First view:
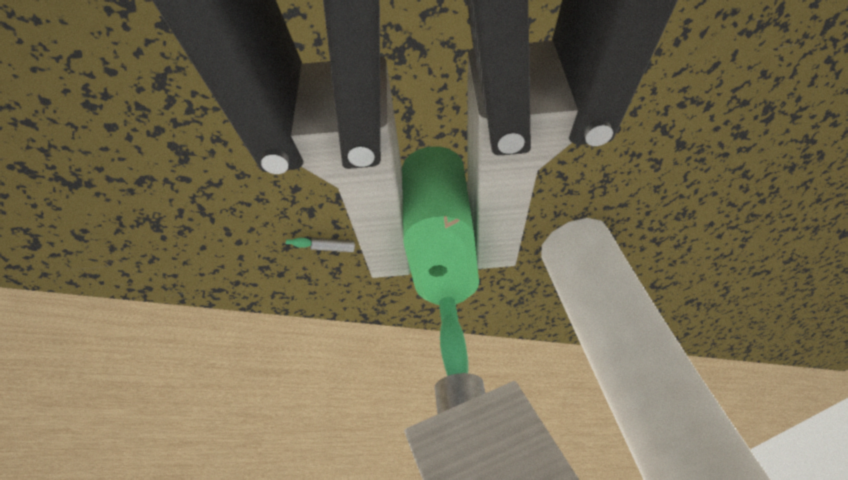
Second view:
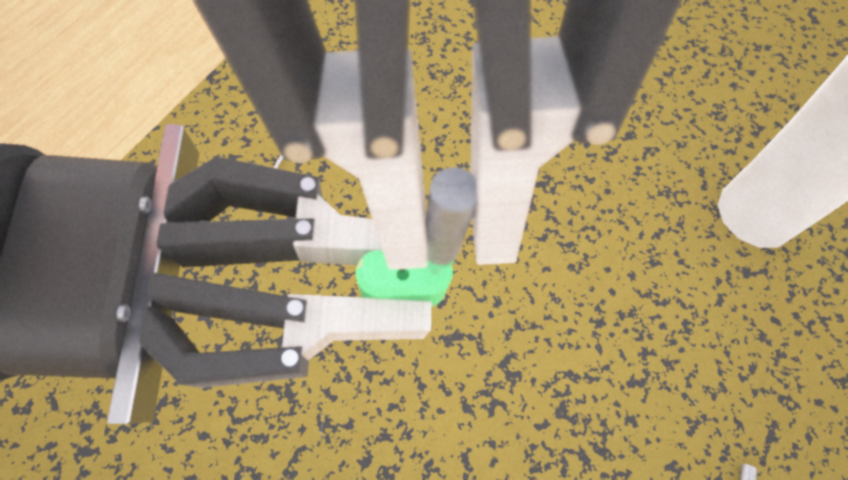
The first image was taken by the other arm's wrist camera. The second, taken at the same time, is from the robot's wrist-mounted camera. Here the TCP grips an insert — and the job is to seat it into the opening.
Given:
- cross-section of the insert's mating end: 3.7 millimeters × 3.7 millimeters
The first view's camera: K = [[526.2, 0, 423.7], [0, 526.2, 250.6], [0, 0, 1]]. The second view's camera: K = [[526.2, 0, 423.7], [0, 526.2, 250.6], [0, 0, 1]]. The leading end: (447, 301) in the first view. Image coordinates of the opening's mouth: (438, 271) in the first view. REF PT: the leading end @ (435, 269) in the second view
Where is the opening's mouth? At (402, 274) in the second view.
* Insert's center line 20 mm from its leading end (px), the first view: (458, 381)
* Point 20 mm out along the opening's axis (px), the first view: (444, 352)
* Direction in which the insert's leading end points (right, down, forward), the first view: [-0.09, -0.76, 0.65]
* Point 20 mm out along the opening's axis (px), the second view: (404, 256)
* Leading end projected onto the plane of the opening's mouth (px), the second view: (434, 271)
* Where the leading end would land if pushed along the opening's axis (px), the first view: (446, 296)
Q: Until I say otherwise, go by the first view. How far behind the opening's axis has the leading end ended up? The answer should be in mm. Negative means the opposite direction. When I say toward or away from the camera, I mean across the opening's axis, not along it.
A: 9.9
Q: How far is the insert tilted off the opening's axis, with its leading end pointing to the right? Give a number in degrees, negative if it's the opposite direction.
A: -2
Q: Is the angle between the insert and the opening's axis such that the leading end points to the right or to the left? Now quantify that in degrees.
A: Left, 2°
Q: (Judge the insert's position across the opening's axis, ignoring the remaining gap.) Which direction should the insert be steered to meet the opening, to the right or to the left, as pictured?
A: It should be steered to the left.
